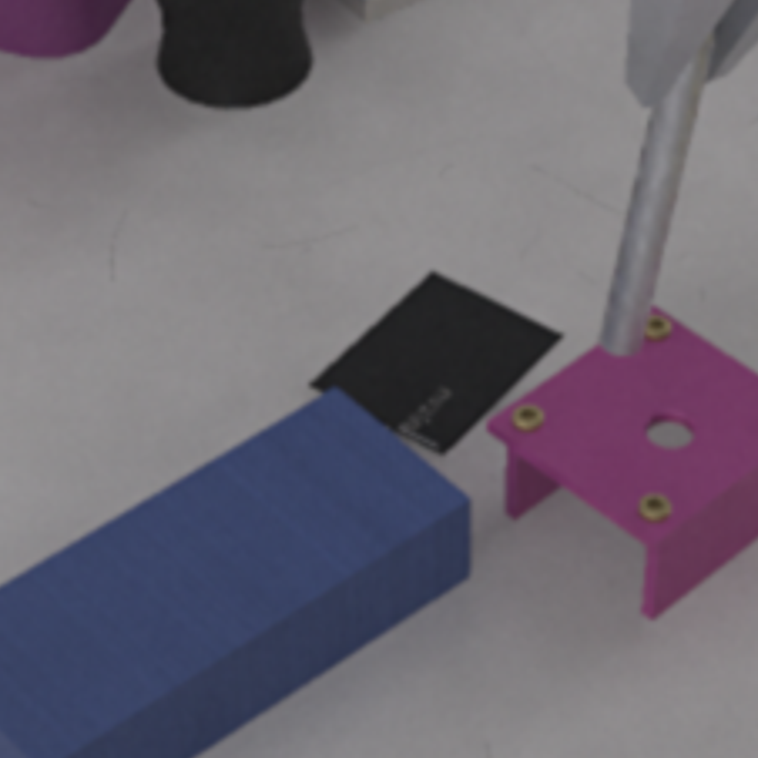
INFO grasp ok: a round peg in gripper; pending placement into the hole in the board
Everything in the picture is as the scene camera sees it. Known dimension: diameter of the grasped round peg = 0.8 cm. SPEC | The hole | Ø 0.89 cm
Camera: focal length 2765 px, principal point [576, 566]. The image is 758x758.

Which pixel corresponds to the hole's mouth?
[670, 429]
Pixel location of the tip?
[619, 344]
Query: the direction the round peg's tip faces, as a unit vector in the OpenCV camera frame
[-0.17, 0.73, 0.66]
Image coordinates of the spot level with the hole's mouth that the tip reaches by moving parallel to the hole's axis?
[615, 406]
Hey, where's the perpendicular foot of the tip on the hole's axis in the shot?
[676, 367]
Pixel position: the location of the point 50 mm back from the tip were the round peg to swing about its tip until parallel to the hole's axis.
[634, 130]
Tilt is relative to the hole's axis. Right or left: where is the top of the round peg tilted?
right
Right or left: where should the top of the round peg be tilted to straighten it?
left
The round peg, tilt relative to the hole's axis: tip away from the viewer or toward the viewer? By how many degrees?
toward, 7°
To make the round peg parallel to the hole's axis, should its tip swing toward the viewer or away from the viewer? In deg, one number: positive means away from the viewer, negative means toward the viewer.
+7
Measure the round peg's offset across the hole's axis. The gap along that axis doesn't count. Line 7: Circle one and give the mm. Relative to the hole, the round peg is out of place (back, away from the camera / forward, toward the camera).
Back, away from the camera, 4.9 mm
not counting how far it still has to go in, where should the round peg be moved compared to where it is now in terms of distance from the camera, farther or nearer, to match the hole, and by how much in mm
nearer, 4.9 mm
